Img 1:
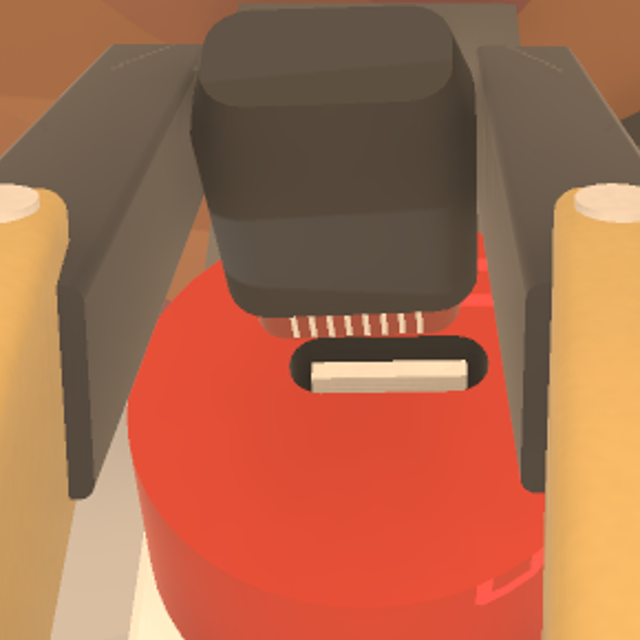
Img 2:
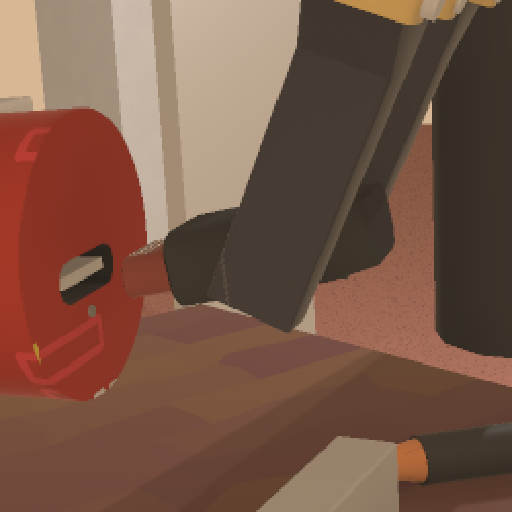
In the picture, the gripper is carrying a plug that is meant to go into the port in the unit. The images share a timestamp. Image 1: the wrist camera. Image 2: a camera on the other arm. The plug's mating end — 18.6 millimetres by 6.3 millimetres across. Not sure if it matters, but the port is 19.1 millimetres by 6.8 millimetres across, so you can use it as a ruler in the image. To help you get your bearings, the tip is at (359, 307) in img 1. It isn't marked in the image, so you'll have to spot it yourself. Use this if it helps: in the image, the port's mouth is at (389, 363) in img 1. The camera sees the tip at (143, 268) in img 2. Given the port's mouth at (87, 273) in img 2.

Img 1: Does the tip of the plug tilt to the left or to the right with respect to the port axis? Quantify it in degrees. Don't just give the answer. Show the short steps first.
Tip at (359, 307)
30 mm back along its center line: (333, 102)
If it were straight, that would be at (355, 54)
The difference has a component of 21.1 px to the left
At about 12.85 px/mm, that's 21.1 / 12.85 = 1.6 mm
Its rear end leans asin(1.6 / 30) = 3° that way, so its tip points to the right
=> right, 3°
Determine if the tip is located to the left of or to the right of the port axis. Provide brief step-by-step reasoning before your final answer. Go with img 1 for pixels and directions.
Tip at (359, 307), port at (389, 363)
Gap along the axis ≈ 8.3 mm
Pushed straight in, it lands at (360, 365)
Its miss has a component of 28.8 px to the left
Scale that way ≈ 10.43 px/mm
Offset = 28.8 / 10.43 = 2.8 mm
=> left
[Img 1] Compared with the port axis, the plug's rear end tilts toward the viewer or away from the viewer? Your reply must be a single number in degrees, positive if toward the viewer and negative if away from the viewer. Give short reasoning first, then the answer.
If it were straight, the plug would be seen about 42° from end-on
It's seen about 32° from end-on
Its rear end leans 42 - 32 = 10° toward the viewer, so its tip points away from the viewer
=> 10
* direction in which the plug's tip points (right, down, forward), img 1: [0.00, 0.65, 0.76]
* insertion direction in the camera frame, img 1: [-0.04, 0.78, 0.63]
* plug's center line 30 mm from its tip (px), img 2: (338, 231)
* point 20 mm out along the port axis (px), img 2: (210, 274)
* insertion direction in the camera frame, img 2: [-0.85, -0.02, 0.53]
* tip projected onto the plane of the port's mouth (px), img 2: (94, 268)
